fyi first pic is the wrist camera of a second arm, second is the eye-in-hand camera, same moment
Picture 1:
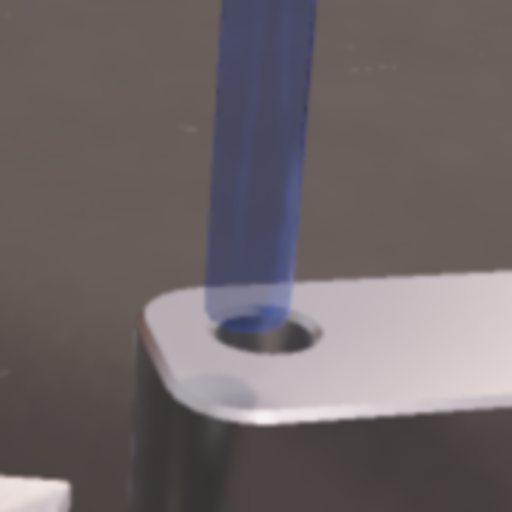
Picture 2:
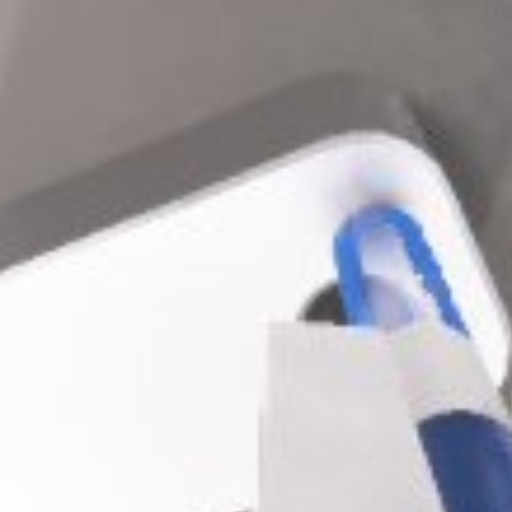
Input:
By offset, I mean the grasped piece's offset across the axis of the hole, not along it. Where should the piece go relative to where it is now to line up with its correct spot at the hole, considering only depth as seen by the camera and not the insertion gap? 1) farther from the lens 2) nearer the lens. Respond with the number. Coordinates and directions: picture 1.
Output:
1
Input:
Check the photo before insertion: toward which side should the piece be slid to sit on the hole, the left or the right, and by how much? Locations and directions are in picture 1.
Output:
The right, 2.2 mm
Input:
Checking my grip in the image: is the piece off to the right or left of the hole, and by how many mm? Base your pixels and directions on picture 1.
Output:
Left, 2.2 mm
